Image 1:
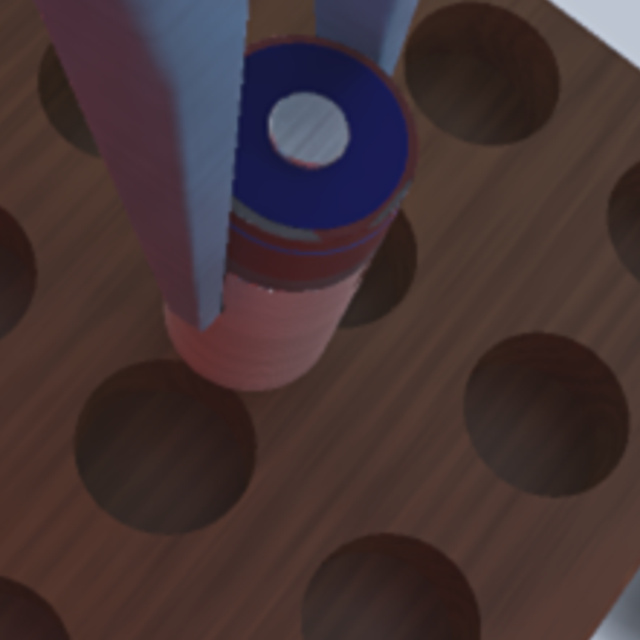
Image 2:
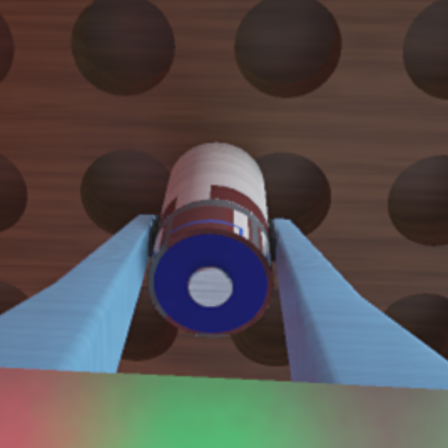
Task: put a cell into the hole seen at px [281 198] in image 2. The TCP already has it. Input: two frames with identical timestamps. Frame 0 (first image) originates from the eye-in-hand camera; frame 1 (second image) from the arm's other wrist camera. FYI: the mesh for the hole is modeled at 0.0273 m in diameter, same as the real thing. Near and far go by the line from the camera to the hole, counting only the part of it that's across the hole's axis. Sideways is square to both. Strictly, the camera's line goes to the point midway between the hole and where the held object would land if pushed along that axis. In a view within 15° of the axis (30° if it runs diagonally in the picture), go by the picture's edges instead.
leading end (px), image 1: [248, 311]
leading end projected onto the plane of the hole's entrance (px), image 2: [216, 184]
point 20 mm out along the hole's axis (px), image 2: [286, 232]
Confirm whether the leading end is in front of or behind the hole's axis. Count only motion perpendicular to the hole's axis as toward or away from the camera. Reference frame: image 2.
in front
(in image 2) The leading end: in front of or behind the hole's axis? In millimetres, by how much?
4.8 mm in front
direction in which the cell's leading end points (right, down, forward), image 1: [-0.13, 0.23, 0.96]
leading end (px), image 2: [216, 186]
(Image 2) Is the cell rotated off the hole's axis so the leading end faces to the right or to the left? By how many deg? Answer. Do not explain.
0°
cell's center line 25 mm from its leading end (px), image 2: [213, 228]
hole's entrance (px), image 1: [333, 248]
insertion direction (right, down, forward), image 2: [0.07, -0.33, 0.94]
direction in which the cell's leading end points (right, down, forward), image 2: [0.07, -0.33, 0.94]
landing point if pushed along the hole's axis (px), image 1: [247, 314]
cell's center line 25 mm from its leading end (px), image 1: [273, 236]
